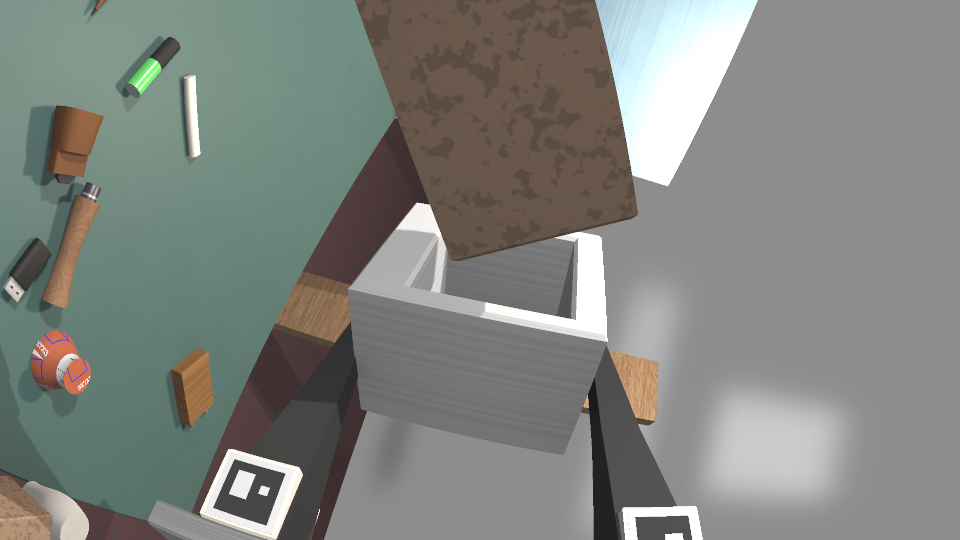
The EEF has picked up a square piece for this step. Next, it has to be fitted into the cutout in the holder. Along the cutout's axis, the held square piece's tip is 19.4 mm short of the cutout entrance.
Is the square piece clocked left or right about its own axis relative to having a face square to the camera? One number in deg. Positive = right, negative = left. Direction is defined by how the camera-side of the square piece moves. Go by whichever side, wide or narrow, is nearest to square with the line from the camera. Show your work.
Across its tip, its midline runs from [464, 222] to [611, 186]
Square to the camera, that would run from [464, 223] to [611, 185]
So it's rolled about 1° left
So: -1

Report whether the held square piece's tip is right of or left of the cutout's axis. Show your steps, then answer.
Tip at [537, 204], cutout at [502, 258]
Gap along the axis ≈ 19.4 mm
Pushed straight in, it lands at [525, 274]
Its miss has a component of 25.1 px right
Scale that way ≈ 3.9 px/mm
Offset = 25.1 / 3.9 = 6.4 mm
So: Right

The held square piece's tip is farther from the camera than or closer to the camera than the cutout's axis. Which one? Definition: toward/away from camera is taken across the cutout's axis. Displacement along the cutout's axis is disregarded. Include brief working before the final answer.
Tip at [537, 204], cutout at [502, 258]
Gap along the axis ≈ 19.4 mm
Pushed straight in, it lands at [525, 274]
Its miss has a component of 11.7 px closer to the camera
Scale that way ≈ 2.05 px/mm
Offset = 11.7 / 2.05 = 5.7 mm
So: Closer

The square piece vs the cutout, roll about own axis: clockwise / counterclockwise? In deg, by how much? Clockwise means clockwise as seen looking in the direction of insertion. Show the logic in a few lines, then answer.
Across its tip, its midline runs from [464, 222] to [611, 186]
Matched to the cutout, that would run from [466, 217] to [613, 191]
So it's rolled about 10° counterclockwise
So: 10° counterclockwise
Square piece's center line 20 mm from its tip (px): [515, 122]
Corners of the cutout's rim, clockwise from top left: [450, 215], [574, 238], [571, 316], [409, 284]
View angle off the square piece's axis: 66°
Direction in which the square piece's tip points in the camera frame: [0.29, 0.82, 0.49]
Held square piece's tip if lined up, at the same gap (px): [512, 190]
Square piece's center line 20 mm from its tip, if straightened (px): [551, 120]
